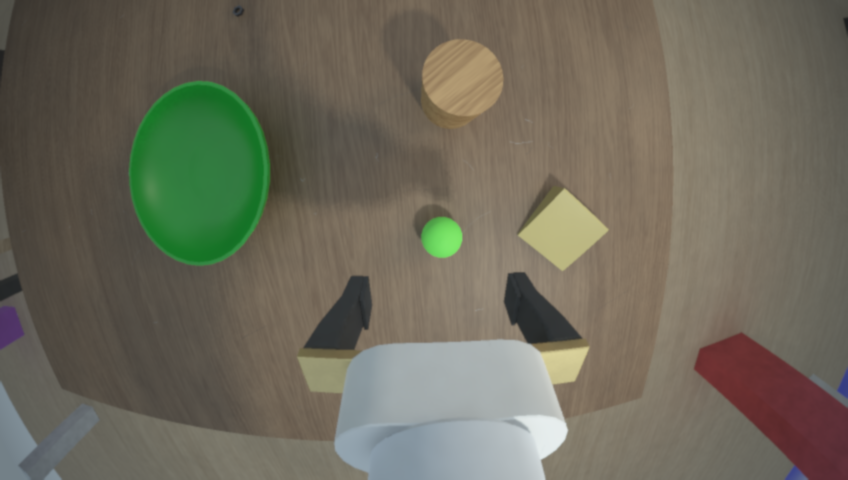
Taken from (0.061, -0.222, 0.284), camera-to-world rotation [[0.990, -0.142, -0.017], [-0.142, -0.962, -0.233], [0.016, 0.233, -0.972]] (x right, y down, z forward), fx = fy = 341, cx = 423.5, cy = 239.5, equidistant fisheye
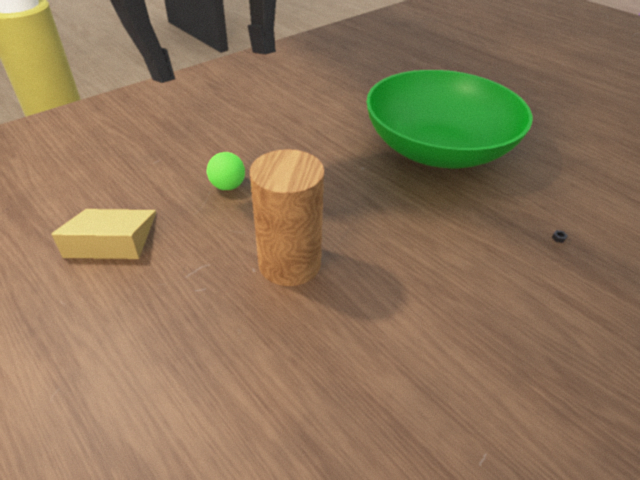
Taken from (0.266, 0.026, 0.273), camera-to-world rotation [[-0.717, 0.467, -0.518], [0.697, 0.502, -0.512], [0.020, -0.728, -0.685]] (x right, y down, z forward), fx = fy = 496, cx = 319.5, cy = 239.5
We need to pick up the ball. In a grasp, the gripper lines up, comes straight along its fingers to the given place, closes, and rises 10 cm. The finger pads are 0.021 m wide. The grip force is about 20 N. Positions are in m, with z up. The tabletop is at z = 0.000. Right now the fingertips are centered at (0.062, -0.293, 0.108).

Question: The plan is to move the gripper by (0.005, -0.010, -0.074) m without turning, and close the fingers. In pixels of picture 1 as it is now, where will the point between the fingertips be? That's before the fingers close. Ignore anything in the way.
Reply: (440, 264)

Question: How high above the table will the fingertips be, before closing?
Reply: 0.033 m

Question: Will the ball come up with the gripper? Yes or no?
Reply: No

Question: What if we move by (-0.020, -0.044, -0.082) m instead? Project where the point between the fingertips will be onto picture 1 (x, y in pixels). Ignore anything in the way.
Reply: (416, 304)

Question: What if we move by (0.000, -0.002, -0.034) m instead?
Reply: (436, 272)

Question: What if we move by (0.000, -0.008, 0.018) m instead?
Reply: (442, 316)

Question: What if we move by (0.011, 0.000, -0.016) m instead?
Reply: (455, 277)

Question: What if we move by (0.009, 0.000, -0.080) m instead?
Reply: (443, 250)

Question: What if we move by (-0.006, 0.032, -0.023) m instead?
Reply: (420, 227)

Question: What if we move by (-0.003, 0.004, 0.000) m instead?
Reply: (433, 284)

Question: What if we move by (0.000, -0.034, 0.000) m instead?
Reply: (446, 341)
